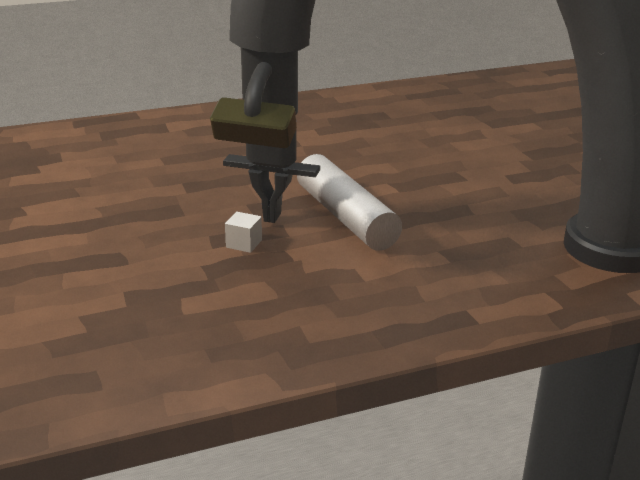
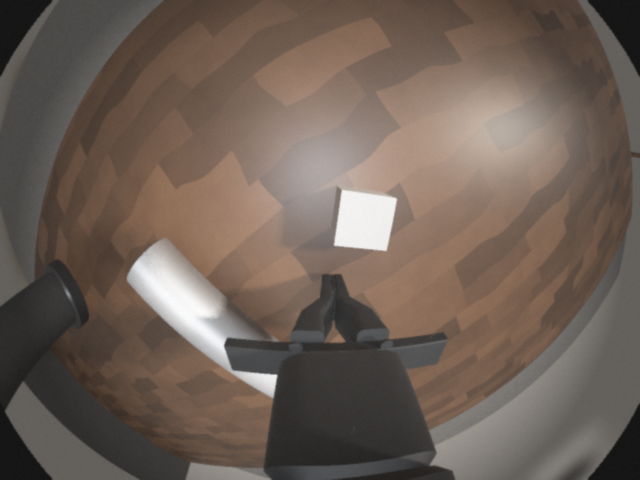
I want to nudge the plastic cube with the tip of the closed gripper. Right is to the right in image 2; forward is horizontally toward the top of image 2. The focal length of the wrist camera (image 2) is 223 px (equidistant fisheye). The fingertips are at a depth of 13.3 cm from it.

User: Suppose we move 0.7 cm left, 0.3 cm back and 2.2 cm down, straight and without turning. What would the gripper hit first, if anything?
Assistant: The table

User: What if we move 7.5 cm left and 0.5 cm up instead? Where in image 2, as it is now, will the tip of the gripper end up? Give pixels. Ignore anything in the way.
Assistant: (211, 291)

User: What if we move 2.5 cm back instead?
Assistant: (330, 320)
